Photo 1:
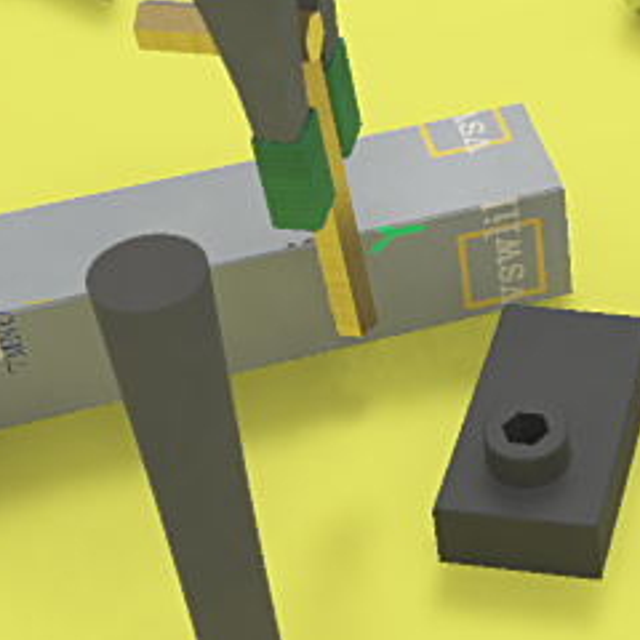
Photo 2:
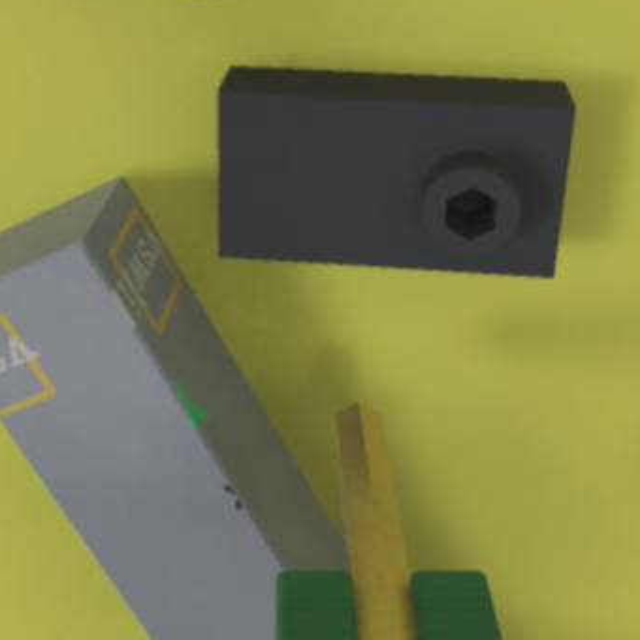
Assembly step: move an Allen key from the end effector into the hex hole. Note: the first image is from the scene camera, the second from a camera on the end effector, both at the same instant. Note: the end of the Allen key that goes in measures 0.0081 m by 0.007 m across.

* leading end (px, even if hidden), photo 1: (355, 322)
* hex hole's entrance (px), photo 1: (526, 428)
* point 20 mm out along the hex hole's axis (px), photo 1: (517, 340)
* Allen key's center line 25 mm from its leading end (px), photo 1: (332, 221)
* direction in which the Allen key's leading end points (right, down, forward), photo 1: [0.03, 0.67, 0.74]
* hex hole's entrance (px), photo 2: (471, 214)
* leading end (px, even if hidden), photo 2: (358, 422)
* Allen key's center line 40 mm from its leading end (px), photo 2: (383, 618)
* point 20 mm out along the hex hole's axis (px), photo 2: (479, 277)
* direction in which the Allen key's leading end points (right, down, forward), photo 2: [0.00, -0.39, 0.92]
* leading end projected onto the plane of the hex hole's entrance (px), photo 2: (359, 398)
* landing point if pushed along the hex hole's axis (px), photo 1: (360, 350)
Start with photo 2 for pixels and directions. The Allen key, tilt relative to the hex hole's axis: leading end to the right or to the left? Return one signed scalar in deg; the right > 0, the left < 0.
-7
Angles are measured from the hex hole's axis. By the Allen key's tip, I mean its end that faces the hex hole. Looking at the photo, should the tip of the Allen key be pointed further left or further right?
It should be pointed further right.
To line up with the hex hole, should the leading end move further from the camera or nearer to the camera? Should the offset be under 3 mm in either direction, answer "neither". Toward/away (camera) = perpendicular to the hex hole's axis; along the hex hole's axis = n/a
nearer
